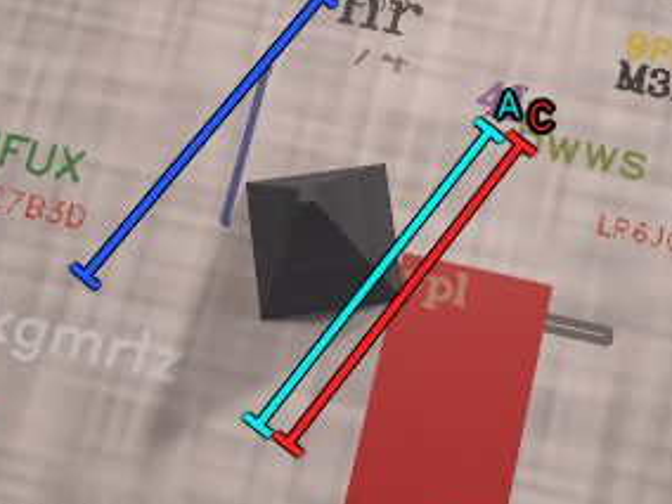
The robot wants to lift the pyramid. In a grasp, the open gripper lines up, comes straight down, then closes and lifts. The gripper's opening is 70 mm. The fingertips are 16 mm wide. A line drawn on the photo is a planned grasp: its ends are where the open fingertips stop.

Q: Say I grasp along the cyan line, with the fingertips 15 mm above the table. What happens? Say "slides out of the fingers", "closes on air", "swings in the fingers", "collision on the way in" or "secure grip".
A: slides out of the fingers
